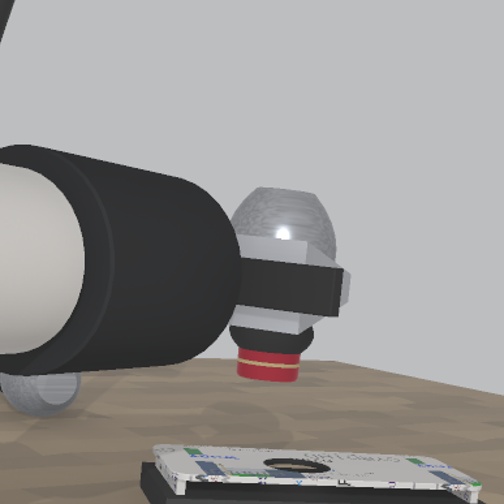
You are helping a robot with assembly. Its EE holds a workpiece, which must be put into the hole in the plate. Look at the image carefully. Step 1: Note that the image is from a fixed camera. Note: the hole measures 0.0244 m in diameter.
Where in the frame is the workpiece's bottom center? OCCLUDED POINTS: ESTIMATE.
x=267, y=377

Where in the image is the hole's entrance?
x=296, y=465

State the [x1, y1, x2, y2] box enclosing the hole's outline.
[265, 458, 328, 472]

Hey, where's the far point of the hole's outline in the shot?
x=297, y=459

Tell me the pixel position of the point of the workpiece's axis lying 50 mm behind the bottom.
x=281, y=240

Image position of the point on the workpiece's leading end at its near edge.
x=266, y=380

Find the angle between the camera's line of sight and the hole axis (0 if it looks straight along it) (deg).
79°

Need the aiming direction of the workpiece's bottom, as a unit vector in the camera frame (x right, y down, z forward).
[-0.11, 0.99, 0.11]

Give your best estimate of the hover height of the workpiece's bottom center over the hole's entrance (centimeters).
3.5 cm

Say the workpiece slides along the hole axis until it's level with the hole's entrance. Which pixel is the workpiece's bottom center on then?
x=257, y=469

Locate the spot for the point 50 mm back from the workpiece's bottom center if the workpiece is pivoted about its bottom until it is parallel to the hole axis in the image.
x=281, y=240

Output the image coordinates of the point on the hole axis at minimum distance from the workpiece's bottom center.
x=306, y=377

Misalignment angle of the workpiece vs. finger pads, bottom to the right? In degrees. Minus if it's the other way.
0

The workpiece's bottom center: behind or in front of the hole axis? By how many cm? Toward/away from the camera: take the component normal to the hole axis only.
Hard to tell from this view: probably between 1.9 cm in front and 0.7 cm in front. A closer look or another angle would help.
